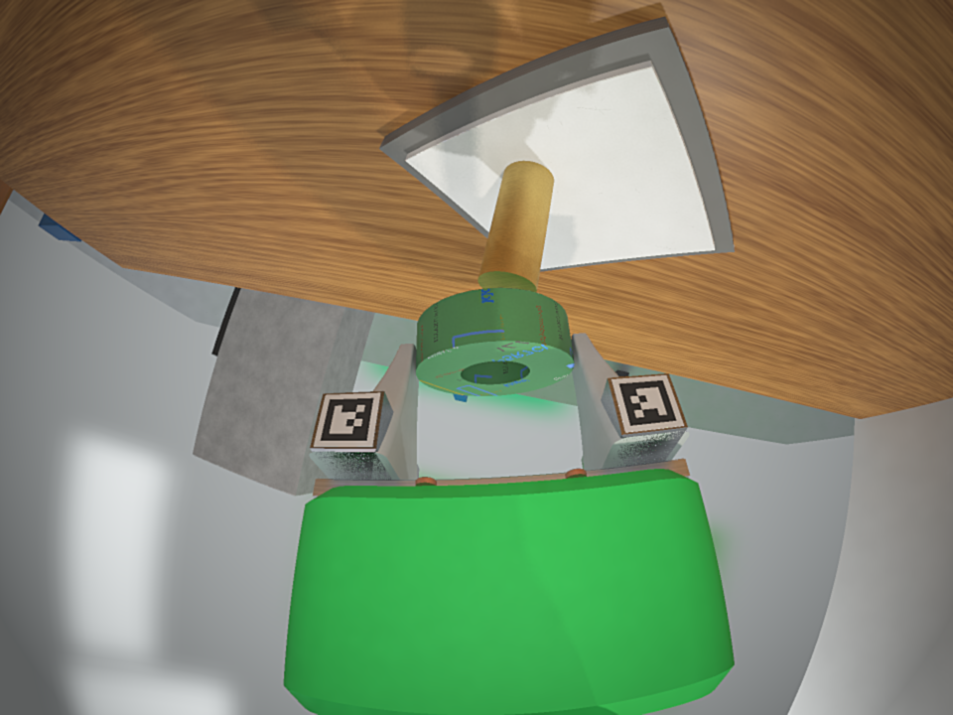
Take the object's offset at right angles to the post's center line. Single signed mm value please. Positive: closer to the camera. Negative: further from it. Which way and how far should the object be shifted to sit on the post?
-2

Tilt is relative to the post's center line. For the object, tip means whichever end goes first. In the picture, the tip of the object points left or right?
left

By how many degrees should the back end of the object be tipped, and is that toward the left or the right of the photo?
14°, toward the left.

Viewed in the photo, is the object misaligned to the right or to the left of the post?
Left

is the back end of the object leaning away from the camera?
no

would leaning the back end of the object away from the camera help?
yes
